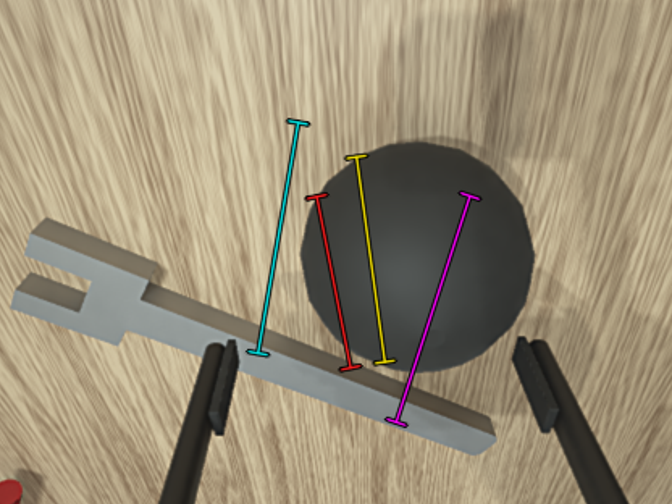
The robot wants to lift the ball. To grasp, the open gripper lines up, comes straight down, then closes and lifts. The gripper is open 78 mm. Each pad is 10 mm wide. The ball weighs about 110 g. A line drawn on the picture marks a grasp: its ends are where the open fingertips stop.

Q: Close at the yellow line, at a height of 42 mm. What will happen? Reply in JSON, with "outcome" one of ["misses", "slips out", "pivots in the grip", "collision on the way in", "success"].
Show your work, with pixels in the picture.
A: Open fingertips: (356, 157) and (384, 361)
Way in: clear.
The fingers overlap it by 27 mm from their tips.
Width at the pads: 64 mm
Once gripped, the pads press on it about 20° from head-on.
Weight: about 110 g
Center of mass: (412, 254), 13 mm horizontally from the middle of where it's gripped
The pads can hold that.
Answer: {"outcome": "success"}
